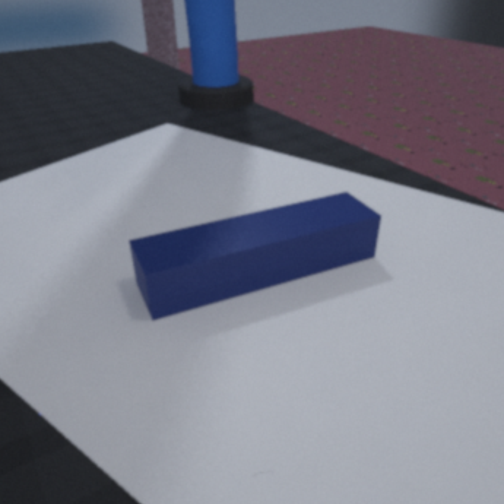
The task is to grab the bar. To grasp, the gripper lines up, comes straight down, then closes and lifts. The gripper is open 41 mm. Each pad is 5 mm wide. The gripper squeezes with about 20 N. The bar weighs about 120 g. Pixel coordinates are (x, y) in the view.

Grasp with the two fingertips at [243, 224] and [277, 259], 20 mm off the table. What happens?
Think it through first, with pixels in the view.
Way in: clear.
The fingers overlap it by 9 mm from their tips.
Width at the pads: 34 mm
Once gripped, the pads press on it head-on.
Weight: about 120 g
Center of mass: [259, 249], 1 mm horizontally from the middle of where it's gripped
The pads can hold that.
Answer: It's held firmly, and lifts cleanly.
